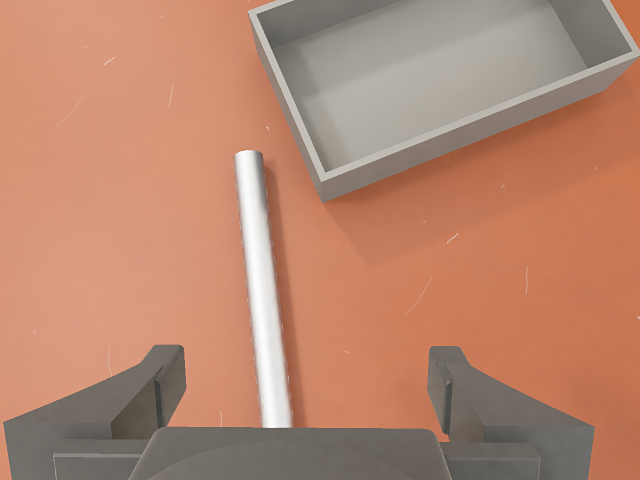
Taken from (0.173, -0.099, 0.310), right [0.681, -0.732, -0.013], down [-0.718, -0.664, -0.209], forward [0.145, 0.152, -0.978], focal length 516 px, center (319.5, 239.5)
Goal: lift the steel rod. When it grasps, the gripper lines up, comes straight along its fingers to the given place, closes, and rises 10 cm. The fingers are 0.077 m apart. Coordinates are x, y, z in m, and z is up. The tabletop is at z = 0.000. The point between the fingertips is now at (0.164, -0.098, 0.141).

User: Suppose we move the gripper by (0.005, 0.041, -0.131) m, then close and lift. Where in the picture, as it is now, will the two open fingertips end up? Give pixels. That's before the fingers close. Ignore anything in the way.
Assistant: (203, 304) and (336, 305)

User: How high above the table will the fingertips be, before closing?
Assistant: 0.010 m

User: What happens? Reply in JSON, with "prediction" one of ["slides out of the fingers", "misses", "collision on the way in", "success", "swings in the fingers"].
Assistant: {"prediction": "success"}

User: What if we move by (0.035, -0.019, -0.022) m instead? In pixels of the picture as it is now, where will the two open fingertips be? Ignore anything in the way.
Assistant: (306, 330) and (518, 331)

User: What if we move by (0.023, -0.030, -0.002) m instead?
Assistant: (303, 379) and (544, 381)
